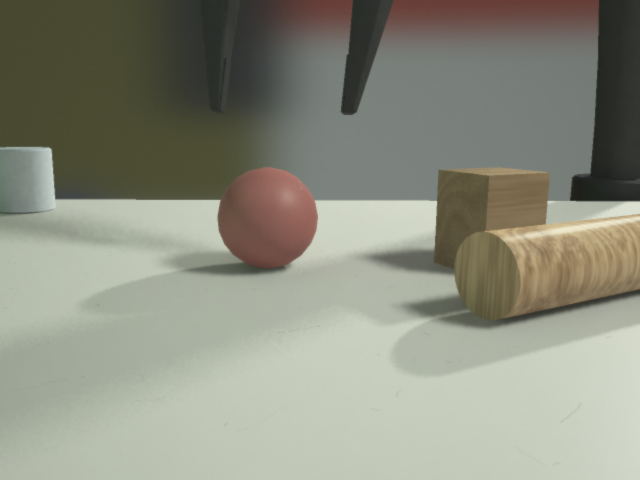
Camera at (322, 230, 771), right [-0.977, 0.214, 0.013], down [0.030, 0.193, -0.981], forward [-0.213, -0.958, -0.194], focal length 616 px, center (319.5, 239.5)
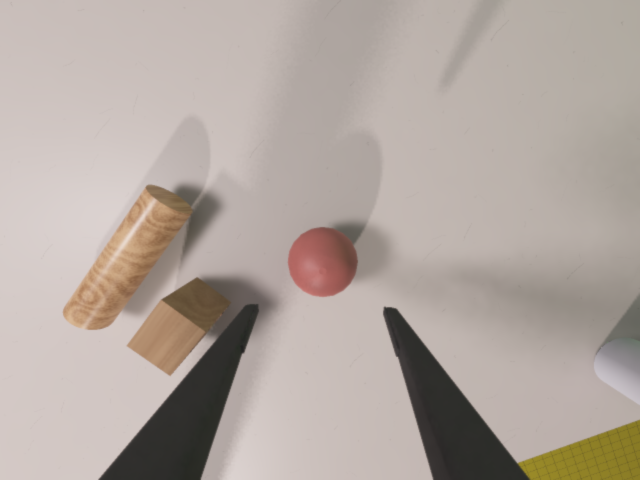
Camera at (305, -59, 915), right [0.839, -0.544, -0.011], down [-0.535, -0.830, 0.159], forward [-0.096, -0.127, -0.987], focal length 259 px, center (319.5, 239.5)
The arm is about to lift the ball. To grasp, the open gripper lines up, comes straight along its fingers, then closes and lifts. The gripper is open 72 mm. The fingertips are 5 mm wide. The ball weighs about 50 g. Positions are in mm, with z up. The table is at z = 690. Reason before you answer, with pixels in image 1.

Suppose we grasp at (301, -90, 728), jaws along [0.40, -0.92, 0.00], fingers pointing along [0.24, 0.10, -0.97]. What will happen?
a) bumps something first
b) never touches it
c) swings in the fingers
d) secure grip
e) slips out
Open fingertips: (197, 193) and (262, 209)
Their height above the table: 38 mm
Way in: clear.
The fingers overlap it by 8 mm from their tips.
They meet a corner or a slope.
That's too steep for friction to hold.
Answer: e
